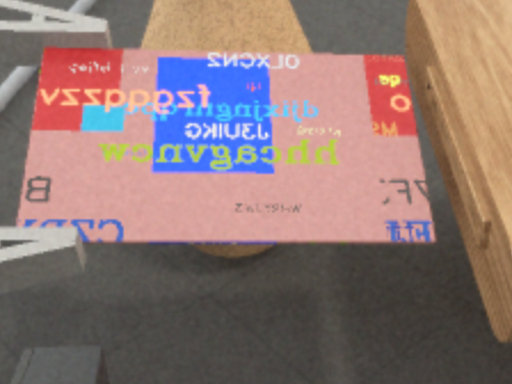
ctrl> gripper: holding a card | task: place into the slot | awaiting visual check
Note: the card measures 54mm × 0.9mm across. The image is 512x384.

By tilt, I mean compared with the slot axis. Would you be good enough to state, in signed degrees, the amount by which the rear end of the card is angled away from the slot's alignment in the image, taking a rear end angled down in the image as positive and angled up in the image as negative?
-3°

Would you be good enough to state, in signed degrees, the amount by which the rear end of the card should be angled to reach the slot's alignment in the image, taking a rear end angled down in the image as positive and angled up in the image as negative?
+3°

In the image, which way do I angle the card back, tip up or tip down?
Tip up

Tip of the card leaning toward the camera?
No

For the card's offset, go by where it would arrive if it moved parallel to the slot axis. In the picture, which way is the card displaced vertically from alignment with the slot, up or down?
Up

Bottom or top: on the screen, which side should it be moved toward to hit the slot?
bottom
